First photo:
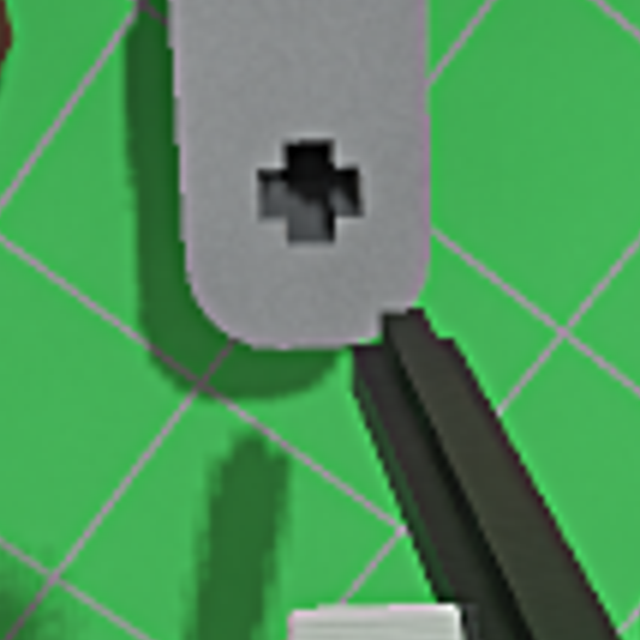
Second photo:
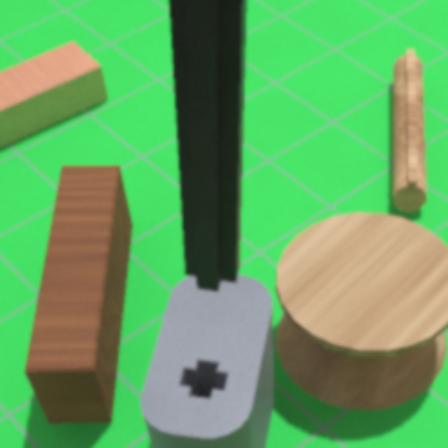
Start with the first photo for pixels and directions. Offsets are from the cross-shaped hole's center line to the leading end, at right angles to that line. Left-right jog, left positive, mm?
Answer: 6 mm
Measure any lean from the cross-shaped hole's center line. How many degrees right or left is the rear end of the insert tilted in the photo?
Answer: 4° right.
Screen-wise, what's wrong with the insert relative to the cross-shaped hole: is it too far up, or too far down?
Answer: It's too far down on the screen.
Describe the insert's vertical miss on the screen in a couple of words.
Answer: Too far down
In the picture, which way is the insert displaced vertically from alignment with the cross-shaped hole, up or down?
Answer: Down
